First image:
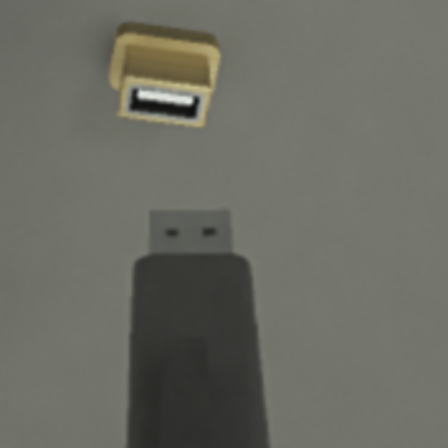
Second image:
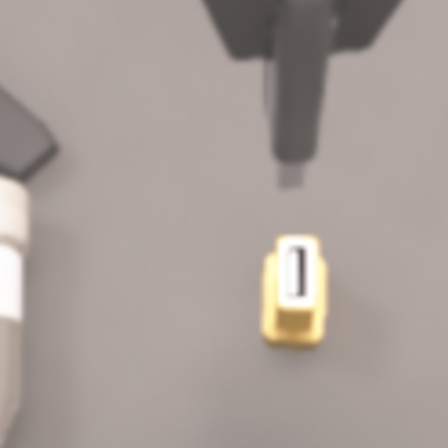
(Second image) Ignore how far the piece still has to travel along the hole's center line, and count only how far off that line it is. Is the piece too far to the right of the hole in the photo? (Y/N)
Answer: N

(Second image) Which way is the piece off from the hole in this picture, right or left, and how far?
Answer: Left, 4.4 mm

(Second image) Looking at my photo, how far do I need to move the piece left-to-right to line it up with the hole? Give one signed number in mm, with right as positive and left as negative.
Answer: +4.4 mm

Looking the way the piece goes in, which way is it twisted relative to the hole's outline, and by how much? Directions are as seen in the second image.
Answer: Counterclockwise, 10°

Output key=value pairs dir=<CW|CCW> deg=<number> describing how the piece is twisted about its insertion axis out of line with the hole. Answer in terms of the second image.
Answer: dir=CCW deg=10

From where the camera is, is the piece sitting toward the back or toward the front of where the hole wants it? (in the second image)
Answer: back
